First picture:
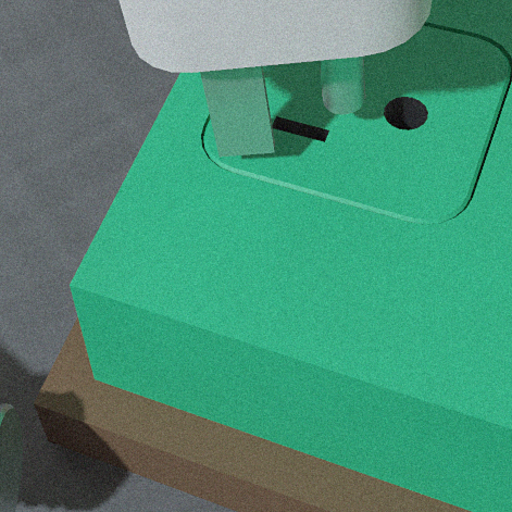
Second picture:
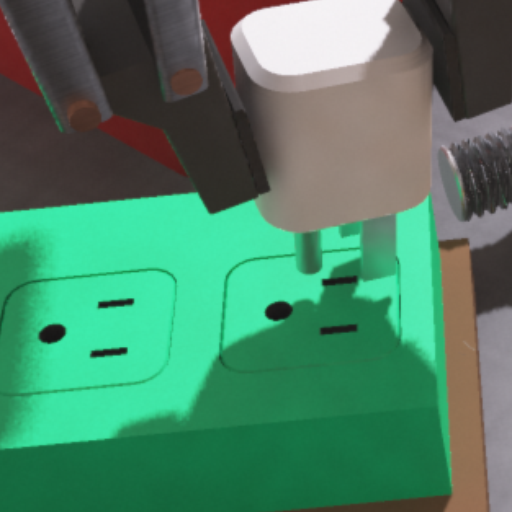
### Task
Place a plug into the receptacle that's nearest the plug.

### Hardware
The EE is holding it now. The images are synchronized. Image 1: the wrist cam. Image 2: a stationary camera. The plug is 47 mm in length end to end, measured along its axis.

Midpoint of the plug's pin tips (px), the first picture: x=292, y=106
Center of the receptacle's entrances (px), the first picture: x=358, y=101
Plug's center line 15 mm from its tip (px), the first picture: x=280, y=8
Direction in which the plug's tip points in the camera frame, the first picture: [0.22, 0.53, 0.82]
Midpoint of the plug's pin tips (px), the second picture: x=340, y=260
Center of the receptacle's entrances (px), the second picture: x=310, y=307
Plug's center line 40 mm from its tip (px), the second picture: x=333, y=72
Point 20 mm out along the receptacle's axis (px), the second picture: x=290, y=222
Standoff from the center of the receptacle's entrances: 0.4 cm
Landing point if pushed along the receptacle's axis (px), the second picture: x=344, y=278
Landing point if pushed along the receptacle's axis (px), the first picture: x=291, y=130

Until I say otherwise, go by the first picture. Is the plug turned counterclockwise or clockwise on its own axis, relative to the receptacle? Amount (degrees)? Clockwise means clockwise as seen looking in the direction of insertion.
Counterclockwise, 18.7°

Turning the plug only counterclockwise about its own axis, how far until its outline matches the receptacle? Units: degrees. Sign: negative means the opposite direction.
-18.7

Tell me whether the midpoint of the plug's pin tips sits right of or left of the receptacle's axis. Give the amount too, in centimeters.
Left, 0.8 cm

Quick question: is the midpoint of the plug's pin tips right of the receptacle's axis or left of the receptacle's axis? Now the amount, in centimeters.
Left, 0.8 cm

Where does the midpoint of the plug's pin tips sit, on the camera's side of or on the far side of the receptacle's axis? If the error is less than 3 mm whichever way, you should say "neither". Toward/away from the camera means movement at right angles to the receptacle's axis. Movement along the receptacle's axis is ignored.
Camera's side

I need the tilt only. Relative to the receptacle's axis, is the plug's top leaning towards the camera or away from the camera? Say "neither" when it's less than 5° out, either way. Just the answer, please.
neither

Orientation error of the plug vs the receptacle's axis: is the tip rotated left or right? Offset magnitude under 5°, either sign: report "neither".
Right

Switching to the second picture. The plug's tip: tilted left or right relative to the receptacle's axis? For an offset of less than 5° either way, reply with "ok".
Left

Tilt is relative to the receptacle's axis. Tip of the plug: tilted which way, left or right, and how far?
7.6° to the left
